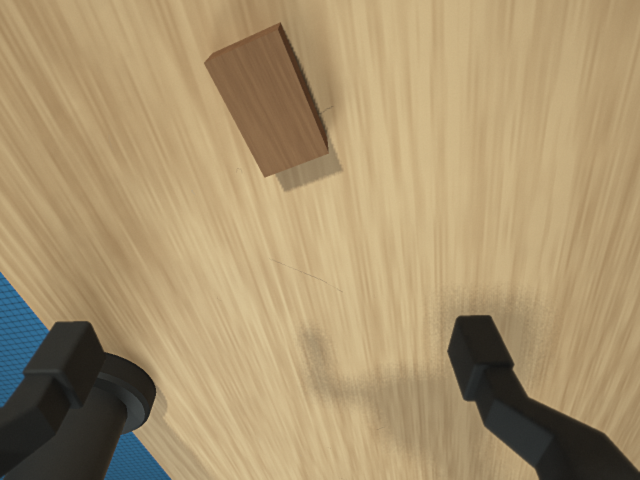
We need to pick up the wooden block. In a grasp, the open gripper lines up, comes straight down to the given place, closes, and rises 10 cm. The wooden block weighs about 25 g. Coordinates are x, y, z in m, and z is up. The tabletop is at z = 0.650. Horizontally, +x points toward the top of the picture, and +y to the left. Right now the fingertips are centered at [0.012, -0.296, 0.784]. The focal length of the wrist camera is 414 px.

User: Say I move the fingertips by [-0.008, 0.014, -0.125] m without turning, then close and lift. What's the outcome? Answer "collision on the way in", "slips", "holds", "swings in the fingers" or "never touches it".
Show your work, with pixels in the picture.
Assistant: Open fingertips: [175, 165] and [356, 163]
Their height above the table: 0.009 m
Way in: clear.
The fingers overlap it by 0.011 m from their tips.
They meet a corner or a slope.
That's too steep for friction to hold.
Answer: slips

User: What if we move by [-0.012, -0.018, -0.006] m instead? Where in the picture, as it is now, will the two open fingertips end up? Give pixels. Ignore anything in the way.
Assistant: [182, 349] and [498, 344]

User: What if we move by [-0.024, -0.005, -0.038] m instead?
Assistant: [174, 303] and [425, 299]

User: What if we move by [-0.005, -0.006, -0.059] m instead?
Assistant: [180, 230] and [422, 227]

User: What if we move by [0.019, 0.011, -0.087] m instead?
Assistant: [145, 144] and [375, 143]

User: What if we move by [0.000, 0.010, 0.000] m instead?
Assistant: [62, 339] and [414, 333]

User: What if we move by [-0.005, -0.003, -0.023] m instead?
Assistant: [143, 295] and [437, 291]

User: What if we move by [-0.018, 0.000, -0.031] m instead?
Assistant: [151, 307] and [417, 303]

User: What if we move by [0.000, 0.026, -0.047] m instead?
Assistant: [79, 239] and [342, 236]
